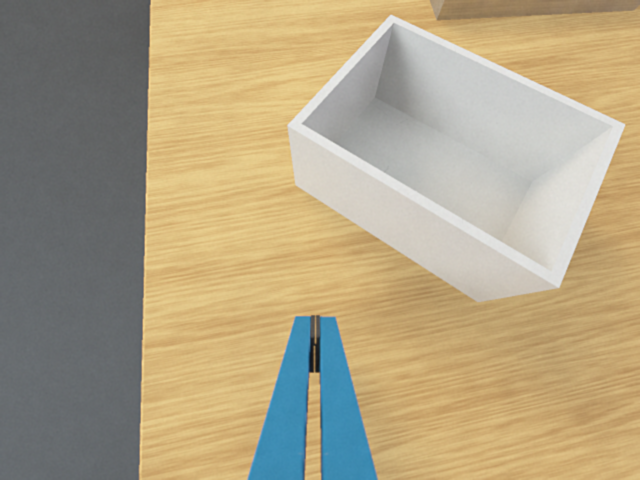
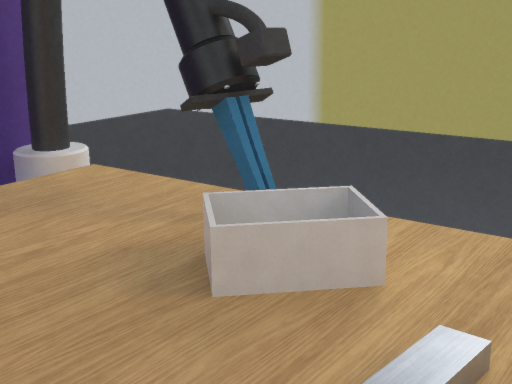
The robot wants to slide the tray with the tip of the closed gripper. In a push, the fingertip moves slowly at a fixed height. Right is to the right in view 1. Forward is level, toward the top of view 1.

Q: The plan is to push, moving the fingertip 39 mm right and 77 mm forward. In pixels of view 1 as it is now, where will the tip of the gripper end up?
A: (390, 175)

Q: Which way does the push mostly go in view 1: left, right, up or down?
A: up

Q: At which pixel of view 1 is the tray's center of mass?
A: (430, 166)

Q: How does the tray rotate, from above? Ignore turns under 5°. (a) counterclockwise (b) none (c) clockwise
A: c

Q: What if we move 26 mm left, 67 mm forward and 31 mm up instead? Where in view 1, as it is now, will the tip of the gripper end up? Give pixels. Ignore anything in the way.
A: (252, 154)

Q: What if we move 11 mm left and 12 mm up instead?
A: (286, 330)

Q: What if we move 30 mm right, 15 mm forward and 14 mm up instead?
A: (389, 292)

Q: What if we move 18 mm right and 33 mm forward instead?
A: (354, 257)
